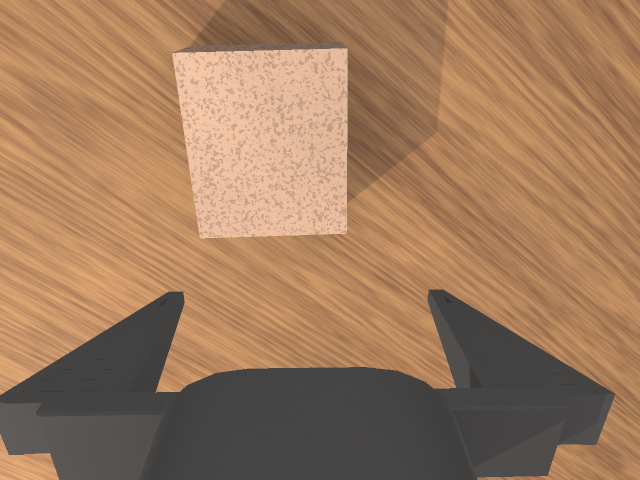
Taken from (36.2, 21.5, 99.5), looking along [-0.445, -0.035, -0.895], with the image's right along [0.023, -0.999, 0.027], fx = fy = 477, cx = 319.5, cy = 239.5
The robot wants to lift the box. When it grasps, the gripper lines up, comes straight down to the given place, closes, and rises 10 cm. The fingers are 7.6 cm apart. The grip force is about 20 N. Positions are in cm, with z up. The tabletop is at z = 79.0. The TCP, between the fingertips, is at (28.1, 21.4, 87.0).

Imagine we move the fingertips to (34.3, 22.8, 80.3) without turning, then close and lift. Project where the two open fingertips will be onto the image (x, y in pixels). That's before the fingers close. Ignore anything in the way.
(170, 59) and (371, 60)

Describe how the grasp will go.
It's held firmly, and lifts cleanly.
